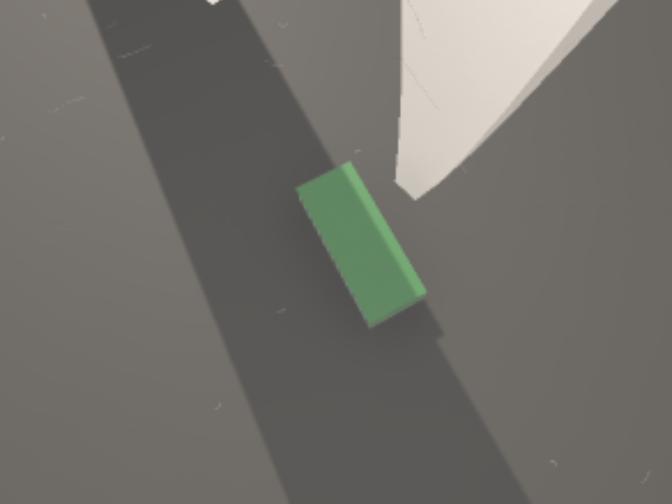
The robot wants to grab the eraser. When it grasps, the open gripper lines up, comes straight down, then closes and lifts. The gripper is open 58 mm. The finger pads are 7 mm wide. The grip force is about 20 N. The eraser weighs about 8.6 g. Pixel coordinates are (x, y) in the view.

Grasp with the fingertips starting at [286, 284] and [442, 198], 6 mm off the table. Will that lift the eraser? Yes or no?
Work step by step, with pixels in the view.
Way in: clear.
The fingers overlap it by 5 mm from their tips.
Width at the pads: 19 mm
Once gripped, the pads press on it head-on.
Weight: about 8.6 g
Center of mass: [359, 243], 1 mm horizontally from the middle of where it's gripped
The pads can hold that.
Answer: Yes
